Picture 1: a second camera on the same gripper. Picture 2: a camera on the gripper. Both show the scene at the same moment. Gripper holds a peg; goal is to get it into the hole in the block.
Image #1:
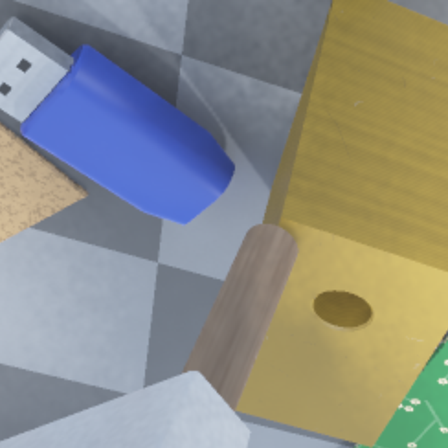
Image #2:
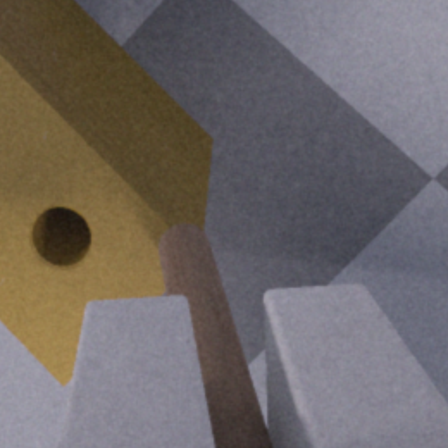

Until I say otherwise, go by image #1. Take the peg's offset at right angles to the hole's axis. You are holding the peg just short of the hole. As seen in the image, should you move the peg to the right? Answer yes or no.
Yes

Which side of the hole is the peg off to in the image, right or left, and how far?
Left, 9 mm

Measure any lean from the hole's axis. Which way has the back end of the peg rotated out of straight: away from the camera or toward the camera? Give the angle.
Toward the camera, 8°

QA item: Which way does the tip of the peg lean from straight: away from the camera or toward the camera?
The tip leans 8° away from the camera.

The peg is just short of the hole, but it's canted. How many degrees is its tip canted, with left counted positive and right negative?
-6°

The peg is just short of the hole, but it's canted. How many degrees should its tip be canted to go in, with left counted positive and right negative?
+6°

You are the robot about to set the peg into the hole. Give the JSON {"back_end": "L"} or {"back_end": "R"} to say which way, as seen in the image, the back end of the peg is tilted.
{"back_end": "L"}

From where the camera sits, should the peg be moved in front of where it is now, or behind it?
behind

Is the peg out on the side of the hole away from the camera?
No

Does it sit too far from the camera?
No.
